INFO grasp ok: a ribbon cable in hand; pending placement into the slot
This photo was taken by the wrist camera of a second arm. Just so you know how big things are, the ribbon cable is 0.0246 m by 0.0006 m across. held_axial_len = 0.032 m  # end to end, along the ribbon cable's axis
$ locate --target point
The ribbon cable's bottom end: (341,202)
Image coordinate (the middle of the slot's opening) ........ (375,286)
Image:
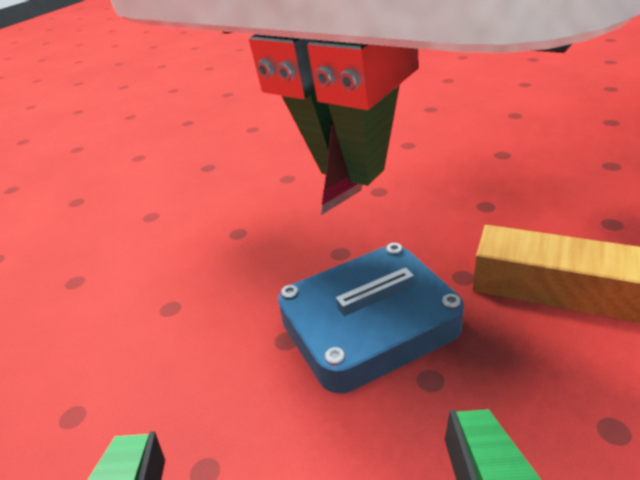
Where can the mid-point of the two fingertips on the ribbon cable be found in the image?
(352,173)

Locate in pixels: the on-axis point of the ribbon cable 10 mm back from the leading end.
(345,177)

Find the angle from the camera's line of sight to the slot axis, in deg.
48°

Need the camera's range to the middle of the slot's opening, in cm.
18.3 cm

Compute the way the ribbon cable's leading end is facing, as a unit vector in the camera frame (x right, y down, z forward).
[-0.11, 0.81, 0.57]

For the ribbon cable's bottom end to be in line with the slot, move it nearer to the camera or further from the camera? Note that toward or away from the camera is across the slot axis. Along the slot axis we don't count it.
Nearer

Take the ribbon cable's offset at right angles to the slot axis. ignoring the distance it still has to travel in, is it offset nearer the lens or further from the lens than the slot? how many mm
further from the lens, 15.8 mm

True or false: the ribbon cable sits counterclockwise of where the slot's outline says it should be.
True.

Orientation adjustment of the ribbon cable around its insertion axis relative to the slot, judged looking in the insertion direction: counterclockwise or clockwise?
clockwise

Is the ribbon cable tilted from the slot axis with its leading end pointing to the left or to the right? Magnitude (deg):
Left, 12°

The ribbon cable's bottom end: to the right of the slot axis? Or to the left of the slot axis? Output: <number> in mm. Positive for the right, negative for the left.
-9.8

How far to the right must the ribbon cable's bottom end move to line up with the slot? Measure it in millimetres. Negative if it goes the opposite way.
9.8
